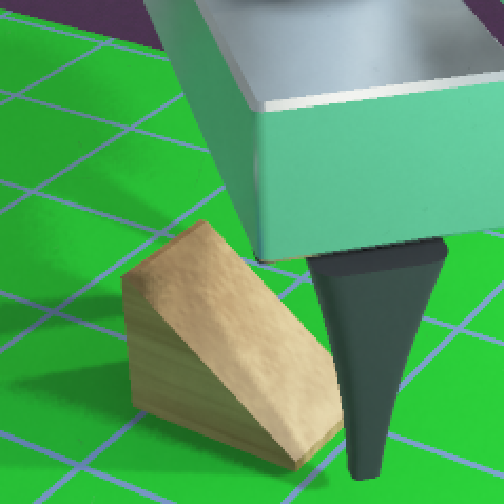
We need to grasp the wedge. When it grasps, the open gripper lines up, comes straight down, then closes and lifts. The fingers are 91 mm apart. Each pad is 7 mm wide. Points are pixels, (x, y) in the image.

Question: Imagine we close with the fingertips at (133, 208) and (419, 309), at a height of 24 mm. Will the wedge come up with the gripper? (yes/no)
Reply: no
